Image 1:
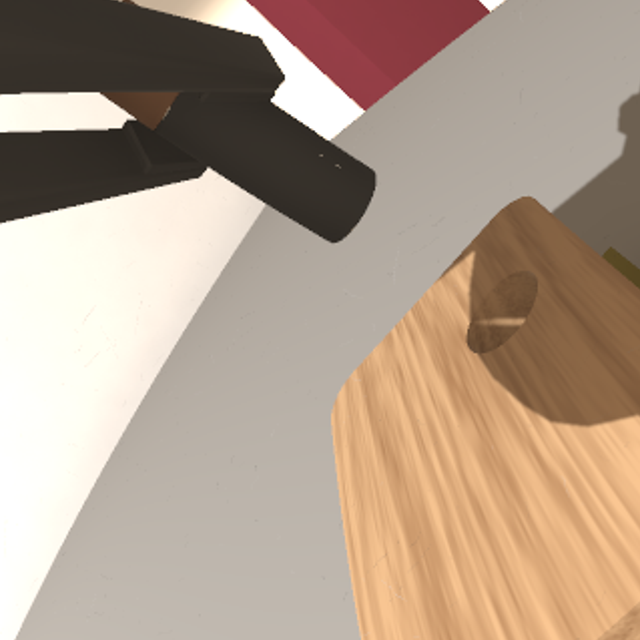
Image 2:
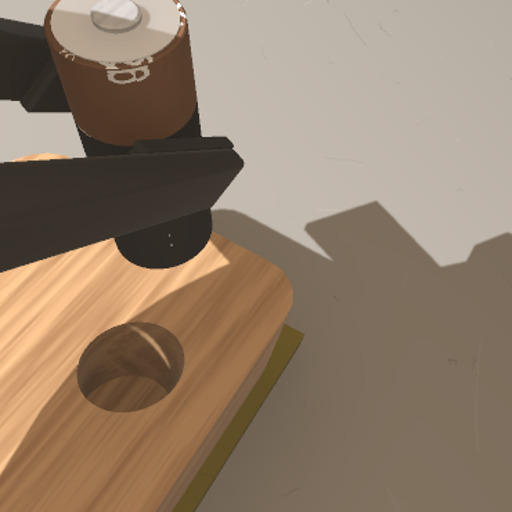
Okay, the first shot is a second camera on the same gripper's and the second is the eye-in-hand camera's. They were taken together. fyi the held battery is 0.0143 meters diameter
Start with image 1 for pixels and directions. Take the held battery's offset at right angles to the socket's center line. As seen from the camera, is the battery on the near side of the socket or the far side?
far
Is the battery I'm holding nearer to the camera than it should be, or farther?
It's farther than it should be.
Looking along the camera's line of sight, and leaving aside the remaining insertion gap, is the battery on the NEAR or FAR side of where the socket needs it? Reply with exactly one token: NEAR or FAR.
FAR
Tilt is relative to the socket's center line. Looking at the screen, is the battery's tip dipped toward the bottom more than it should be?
No
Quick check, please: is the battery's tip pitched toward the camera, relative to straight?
No
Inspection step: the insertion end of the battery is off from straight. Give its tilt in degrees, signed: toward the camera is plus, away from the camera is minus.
-7°
